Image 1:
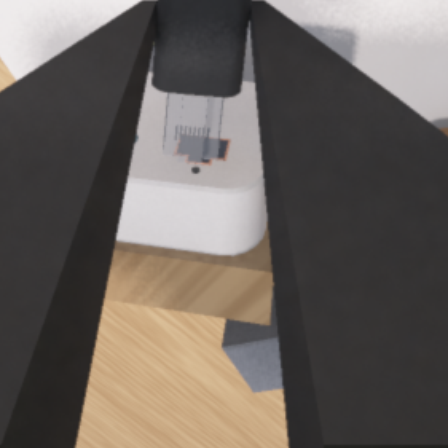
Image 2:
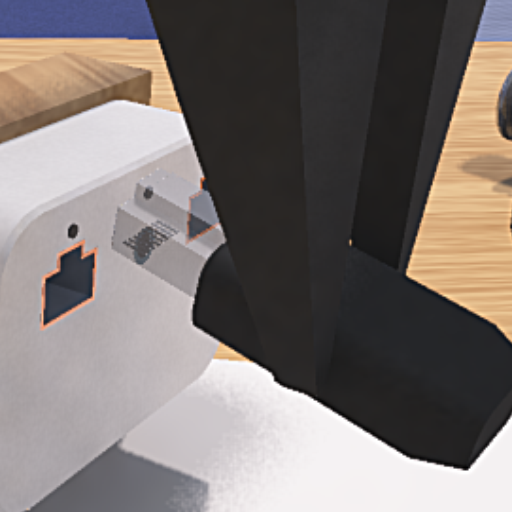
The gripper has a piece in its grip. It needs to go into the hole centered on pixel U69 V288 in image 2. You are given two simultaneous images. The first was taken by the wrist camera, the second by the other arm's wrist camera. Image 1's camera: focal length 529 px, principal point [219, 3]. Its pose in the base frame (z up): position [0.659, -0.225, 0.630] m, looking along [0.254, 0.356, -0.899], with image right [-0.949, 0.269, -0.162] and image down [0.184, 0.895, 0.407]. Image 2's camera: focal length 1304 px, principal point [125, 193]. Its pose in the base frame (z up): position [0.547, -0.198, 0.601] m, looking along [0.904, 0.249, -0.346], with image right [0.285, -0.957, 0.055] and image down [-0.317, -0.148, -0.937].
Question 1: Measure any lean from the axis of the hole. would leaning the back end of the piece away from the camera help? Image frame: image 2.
no

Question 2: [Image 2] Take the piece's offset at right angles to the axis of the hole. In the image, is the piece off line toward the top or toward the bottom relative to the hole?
Toward the top

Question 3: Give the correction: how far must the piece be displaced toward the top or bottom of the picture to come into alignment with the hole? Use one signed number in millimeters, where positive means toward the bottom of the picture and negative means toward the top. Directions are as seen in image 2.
+13 mm

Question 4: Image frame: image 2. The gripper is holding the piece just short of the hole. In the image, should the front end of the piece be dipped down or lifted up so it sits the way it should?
down

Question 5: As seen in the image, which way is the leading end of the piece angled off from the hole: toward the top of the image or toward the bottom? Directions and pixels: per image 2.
top

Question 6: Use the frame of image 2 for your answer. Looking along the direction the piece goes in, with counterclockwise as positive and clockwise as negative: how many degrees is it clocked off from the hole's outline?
9°

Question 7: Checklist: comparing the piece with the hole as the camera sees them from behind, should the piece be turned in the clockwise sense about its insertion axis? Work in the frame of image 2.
Yes

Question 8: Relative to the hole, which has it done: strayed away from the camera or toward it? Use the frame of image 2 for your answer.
toward

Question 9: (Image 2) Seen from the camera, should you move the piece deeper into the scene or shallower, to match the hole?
Deeper
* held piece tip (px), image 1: [190, 150]
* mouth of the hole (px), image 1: [202, 147]
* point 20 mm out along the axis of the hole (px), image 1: [201, 78]
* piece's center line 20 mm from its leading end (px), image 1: [198, 62]
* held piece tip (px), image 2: [141, 209]
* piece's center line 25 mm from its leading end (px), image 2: [302, 303]
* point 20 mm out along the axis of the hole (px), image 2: [195, 328]
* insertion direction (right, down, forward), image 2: [-0.84, -0.23, 0.49]
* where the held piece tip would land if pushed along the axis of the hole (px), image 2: [72, 190]
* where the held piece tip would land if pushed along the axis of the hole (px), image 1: [191, 189]
